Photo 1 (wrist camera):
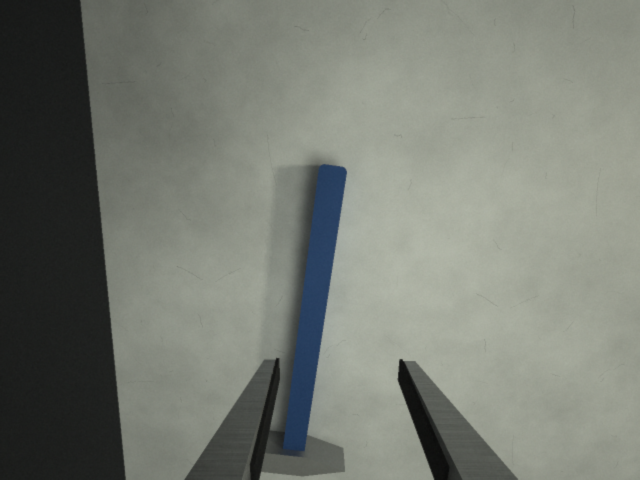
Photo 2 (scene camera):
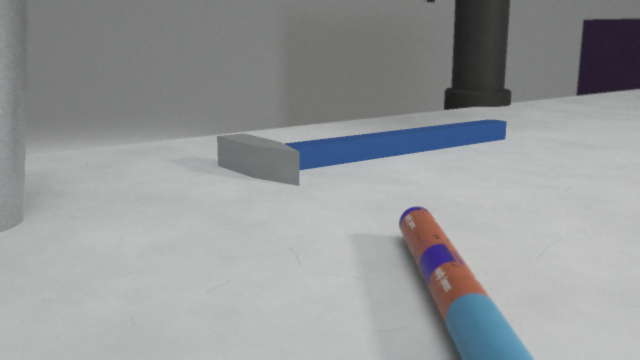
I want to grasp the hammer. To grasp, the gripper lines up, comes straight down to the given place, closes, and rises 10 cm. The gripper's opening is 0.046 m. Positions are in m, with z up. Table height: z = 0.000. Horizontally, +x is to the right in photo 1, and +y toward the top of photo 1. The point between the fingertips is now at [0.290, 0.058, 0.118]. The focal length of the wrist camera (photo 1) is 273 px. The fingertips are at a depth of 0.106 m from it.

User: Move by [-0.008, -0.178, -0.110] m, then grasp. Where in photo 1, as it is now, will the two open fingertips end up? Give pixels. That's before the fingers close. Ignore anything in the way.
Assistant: [295, 451] and [345, 452]

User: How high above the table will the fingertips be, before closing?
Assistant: 0.009 m

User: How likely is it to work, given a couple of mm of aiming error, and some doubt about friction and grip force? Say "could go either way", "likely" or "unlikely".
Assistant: unlikely

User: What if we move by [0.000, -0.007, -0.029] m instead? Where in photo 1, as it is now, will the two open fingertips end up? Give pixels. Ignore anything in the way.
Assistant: [289, 340] and [381, 341]

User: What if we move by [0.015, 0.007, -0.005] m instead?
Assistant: [319, 345] and [433, 346]

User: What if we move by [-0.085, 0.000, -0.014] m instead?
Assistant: [92, 345] and [197, 346]

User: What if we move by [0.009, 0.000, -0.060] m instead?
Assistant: [308, 299] and [385, 299]

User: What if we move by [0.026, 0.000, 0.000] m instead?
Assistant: [347, 368] and [465, 369]

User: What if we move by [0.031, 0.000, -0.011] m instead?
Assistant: [356, 350] and [464, 351]

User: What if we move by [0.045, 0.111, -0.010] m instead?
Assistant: [409, 58] and [549, 59]

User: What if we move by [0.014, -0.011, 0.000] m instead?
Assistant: [315, 392] and [430, 393]
